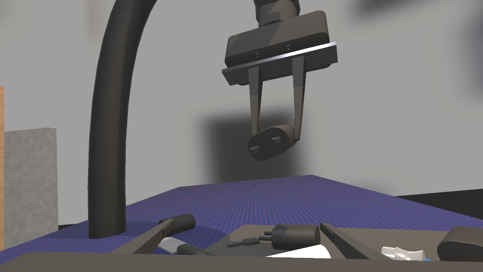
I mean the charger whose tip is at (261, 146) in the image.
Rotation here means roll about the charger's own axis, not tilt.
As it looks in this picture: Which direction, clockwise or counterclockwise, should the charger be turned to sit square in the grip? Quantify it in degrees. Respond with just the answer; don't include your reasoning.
clockwise, 16.6°

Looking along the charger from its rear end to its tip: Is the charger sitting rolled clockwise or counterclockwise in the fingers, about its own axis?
clockwise

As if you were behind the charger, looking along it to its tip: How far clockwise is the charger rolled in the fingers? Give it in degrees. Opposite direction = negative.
+16.6
